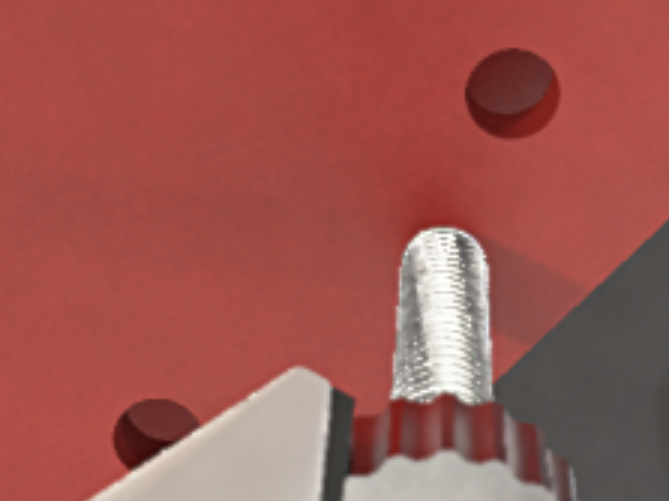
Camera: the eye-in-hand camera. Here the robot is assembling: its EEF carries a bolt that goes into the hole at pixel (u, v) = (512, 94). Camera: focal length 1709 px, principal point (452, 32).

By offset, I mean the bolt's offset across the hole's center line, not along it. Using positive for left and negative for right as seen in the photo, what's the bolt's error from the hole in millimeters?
+8.3 mm
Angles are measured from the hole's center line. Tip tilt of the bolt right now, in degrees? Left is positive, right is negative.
-2°
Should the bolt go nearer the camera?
Yes
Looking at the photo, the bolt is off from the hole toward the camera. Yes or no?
No
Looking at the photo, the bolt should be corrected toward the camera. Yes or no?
Yes
